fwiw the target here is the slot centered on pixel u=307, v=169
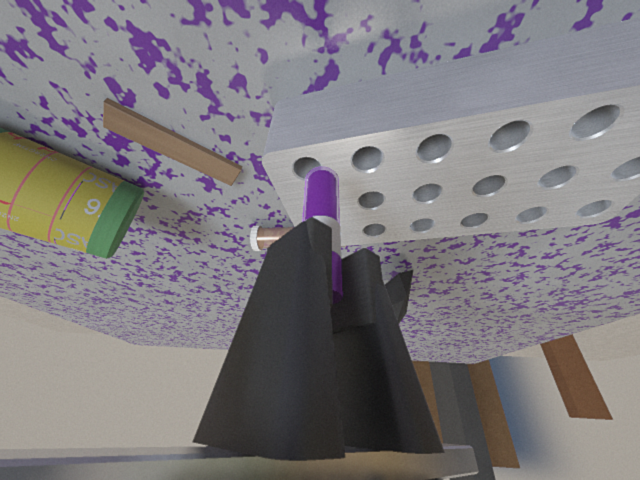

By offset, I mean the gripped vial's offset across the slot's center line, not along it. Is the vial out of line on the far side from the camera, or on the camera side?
On the camera side, 13.2 mm.

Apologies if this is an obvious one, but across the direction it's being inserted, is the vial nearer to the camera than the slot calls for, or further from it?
nearer

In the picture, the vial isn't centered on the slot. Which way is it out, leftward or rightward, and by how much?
Rightward, 6.1 mm

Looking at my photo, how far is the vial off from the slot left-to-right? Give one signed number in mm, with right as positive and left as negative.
+6.1 mm
